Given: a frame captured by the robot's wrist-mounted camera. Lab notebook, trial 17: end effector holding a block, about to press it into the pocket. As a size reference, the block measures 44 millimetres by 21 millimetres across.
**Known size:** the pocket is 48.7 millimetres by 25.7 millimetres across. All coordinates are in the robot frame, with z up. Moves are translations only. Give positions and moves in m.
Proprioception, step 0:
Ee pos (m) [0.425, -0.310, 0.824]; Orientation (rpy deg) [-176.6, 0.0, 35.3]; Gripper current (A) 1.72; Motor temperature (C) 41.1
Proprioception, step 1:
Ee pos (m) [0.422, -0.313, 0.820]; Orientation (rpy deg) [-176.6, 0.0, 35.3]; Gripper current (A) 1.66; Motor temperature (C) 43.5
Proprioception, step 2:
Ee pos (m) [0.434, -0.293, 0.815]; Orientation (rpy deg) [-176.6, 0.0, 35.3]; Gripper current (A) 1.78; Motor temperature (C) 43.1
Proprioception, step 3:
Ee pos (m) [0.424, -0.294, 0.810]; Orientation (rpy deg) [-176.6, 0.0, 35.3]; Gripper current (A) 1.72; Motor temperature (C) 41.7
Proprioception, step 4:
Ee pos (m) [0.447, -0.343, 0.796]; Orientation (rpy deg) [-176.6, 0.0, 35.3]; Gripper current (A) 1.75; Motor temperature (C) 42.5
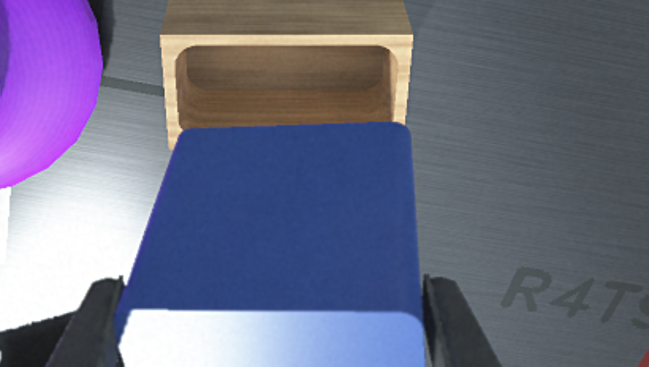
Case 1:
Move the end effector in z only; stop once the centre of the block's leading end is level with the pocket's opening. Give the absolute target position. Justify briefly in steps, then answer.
Now at [0.447, -0.343, 0.796]
Move by [0.000, 0.000, -0.027]
x: 0.447 + 0.000 = 0.447
y: -0.343 + 0.000 = -0.343
z: 0.796 - 0.027 = 0.769
Final answer: [0.447, -0.343, 0.769]
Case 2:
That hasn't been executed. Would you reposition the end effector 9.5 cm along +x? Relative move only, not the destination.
[0.095, 0.000, 0.000]
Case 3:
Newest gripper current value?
1.75 A
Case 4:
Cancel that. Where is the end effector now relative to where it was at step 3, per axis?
[0.023, -0.049, -0.014]
